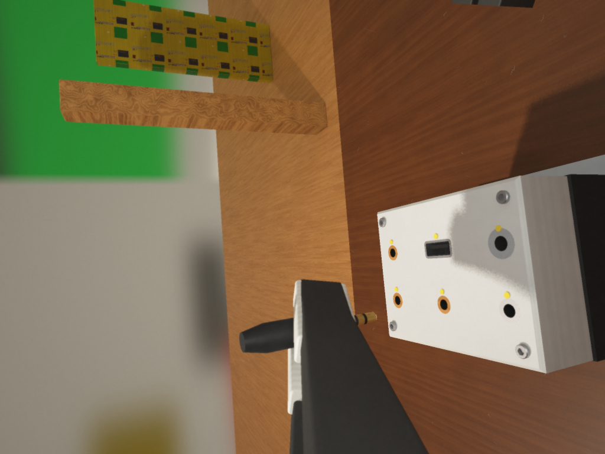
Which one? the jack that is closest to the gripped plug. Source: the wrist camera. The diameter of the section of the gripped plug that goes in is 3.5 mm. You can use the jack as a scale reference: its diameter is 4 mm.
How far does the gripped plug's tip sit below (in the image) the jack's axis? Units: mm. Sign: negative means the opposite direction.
0
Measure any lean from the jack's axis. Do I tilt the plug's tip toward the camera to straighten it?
Yes.
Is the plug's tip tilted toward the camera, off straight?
No.
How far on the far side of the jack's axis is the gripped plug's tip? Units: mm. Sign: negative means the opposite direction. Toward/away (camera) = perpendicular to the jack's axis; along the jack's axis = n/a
-1
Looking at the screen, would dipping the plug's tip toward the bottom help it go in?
Yes
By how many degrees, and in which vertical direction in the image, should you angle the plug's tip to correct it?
2° down
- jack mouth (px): [443, 304]
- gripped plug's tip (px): [374, 316]
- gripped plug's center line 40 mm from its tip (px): [263, 338]
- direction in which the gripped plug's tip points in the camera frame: [0.90, -0.06, 0.43]
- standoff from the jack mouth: 31 mm
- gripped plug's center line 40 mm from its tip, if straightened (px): [262, 334]
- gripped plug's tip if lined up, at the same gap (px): [373, 315]
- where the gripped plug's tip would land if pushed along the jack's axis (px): [445, 305]
